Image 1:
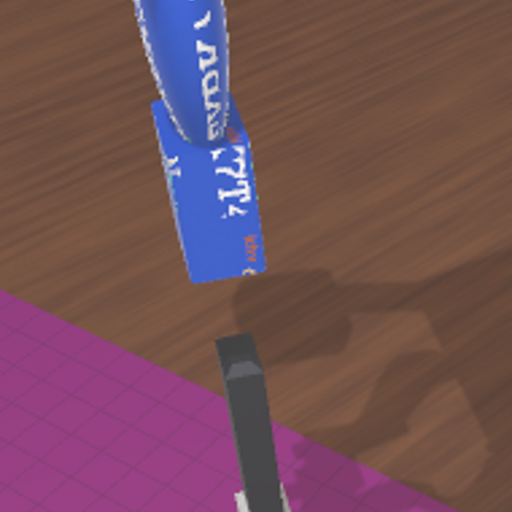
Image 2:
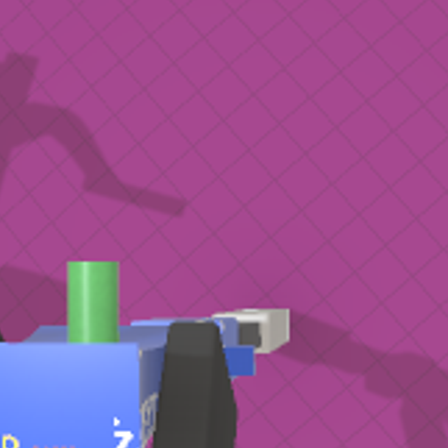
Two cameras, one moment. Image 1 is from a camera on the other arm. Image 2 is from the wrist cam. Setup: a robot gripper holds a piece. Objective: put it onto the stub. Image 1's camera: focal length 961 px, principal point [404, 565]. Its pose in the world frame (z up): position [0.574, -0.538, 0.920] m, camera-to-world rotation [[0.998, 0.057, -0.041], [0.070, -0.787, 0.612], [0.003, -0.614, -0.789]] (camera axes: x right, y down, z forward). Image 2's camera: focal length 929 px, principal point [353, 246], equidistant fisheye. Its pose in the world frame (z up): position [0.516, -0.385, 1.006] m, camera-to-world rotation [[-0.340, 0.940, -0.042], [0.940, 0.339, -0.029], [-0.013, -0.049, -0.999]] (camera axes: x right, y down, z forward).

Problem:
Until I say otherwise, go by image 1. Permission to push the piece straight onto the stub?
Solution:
Yes. It's lined up and straight, so slide it straight on.
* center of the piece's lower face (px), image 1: [220, 249]
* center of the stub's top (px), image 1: [237, 348]
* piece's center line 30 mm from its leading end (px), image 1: [186, 46]
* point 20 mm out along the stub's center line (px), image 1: [220, 245]
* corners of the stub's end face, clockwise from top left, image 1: [224, 336], [242, 333], [251, 360], [232, 364]
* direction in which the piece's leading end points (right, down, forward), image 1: [0.00, 0.61, 0.79]
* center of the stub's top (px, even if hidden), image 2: [213, 342]
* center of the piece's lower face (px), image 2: [197, 348]
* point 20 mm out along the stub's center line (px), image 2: [196, 348]
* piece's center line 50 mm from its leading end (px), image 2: [131, 369]
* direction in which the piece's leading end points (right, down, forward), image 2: [0.01, 0.05, 1.00]
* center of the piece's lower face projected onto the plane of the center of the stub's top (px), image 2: [213, 342]
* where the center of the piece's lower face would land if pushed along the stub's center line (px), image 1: [237, 348]
